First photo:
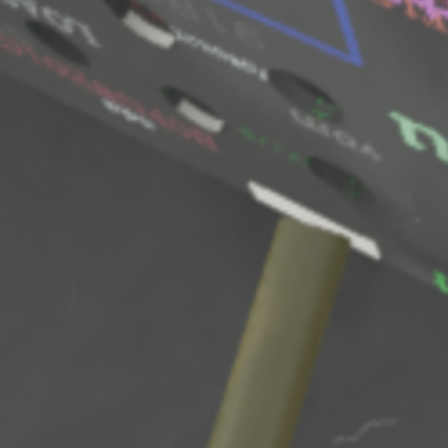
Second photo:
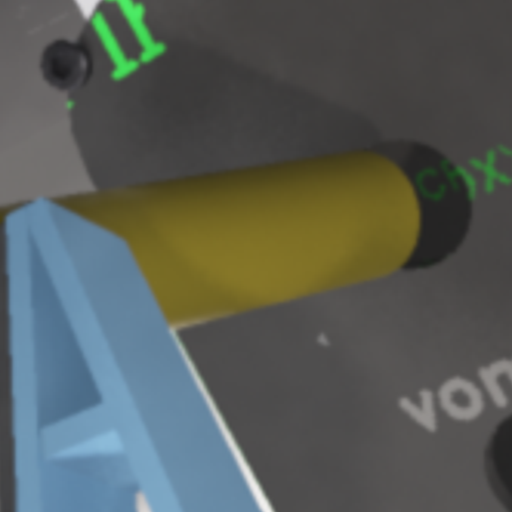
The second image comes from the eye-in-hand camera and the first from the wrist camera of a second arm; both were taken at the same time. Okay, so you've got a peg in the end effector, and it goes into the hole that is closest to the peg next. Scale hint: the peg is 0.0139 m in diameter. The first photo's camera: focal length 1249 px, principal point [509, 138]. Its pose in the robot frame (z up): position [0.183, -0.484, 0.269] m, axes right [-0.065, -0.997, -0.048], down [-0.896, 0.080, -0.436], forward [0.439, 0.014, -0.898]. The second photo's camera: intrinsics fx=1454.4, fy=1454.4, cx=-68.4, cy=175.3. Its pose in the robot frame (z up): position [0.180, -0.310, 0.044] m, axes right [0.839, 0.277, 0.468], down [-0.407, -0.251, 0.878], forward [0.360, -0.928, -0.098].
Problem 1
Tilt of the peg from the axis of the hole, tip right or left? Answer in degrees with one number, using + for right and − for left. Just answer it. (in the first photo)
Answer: -15
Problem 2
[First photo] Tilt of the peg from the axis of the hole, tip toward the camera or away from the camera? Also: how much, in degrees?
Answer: Toward, 8°
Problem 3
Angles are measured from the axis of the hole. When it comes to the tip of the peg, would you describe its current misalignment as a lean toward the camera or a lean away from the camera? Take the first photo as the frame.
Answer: Toward
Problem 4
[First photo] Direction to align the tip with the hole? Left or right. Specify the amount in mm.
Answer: Left, 1 mm
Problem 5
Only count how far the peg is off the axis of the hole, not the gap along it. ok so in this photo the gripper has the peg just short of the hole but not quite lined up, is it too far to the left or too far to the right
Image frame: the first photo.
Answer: too far to the right
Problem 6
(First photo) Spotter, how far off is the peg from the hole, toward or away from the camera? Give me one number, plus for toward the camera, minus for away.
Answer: -1 mm
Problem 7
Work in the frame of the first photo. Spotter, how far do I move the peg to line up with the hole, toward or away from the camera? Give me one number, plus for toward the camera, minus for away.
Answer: +1 mm
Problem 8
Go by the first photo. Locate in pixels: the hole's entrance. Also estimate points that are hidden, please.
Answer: [340, 180]
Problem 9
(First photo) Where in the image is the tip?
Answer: [316, 229]
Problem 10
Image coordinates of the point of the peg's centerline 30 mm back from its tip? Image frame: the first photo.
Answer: [267, 387]
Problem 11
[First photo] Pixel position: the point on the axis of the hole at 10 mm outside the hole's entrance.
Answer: [312, 224]
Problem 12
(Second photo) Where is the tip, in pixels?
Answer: [361, 214]
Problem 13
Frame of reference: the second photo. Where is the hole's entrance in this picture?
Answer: [403, 204]
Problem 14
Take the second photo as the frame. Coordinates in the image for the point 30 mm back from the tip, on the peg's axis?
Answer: [174, 252]
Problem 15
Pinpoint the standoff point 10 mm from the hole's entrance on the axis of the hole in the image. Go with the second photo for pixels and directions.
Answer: [373, 226]
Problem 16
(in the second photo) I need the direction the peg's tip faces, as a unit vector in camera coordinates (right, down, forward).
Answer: [0.78, -0.10, 0.62]
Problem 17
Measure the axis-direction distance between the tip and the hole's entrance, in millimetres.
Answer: 10 mm
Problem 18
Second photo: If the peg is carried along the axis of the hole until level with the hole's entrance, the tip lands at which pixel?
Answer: [391, 193]
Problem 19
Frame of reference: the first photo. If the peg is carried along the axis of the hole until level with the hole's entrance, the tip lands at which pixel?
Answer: [344, 184]
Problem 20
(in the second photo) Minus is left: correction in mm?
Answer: 1 mm
